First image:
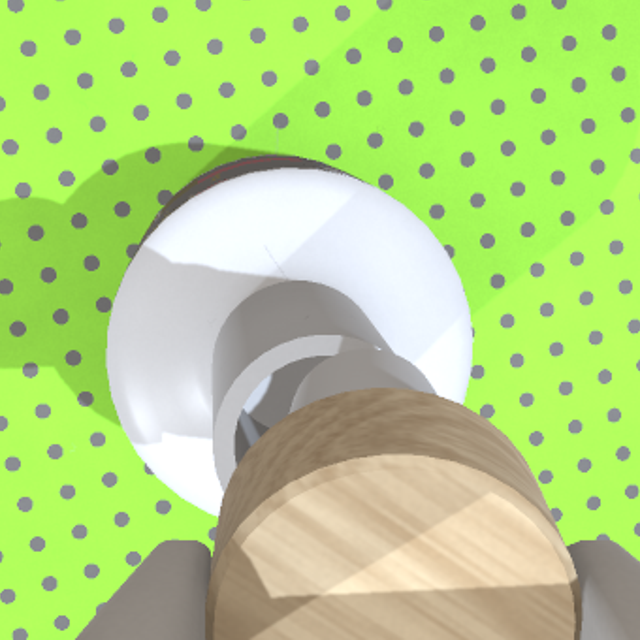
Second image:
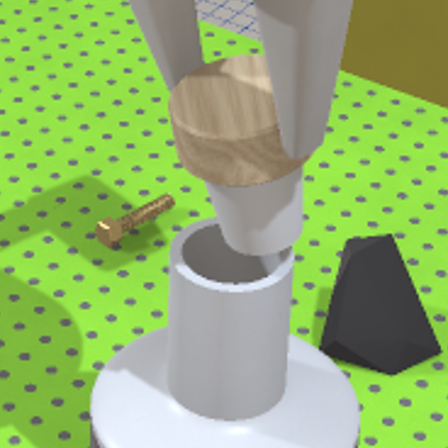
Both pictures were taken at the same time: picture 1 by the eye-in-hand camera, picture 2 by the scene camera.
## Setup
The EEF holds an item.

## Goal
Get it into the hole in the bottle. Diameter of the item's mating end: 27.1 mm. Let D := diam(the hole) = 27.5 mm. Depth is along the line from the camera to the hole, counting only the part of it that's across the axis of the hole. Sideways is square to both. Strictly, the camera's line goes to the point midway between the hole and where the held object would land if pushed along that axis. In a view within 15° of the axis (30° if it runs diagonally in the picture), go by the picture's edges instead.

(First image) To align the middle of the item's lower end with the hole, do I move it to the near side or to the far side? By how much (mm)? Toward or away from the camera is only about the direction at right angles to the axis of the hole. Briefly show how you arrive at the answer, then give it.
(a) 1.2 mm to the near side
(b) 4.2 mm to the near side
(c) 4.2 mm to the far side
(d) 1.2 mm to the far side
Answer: The first image: tip at [364, 417], hole at [323, 443]
The second image: tip at [263, 230], hole at [231, 253]
Let g be the gap along the axis, d the offset away from the first image's camera, and s the offset to the right in the first image
s ≈ 7.1 mm
In the first image it looks -1.5 mm out along the axis: 0.36 g + 0.93 d - 0.06 s = -1.5
In the second image it looks 6.7 mm out along the axis: 0.8 g - 0.55 d - 0.25 s = 6.7
Solving: g = 7.7 mm, d = -4.2 mm
=> c

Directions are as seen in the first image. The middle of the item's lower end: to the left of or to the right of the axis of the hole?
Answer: right

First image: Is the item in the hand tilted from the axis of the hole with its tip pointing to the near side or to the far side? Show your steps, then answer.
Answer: If it were straight, the item would be seen about 20° from end-on
It's seen about 27° from end-on
Its back end leans 27 - 20 = 7° to the far side, so its tip points to the near side
=> near side
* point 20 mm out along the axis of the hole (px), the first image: [341, 496]
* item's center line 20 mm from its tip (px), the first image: [375, 493]
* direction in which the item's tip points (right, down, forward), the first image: [0.00, -0.24, 0.97]
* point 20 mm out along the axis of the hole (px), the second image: [234, 193]
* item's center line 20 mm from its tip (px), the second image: [253, 171]
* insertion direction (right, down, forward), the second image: [0.02, 0.86, 0.51]
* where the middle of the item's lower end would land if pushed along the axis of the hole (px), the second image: [261, 253]
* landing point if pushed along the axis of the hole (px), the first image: [356, 401]
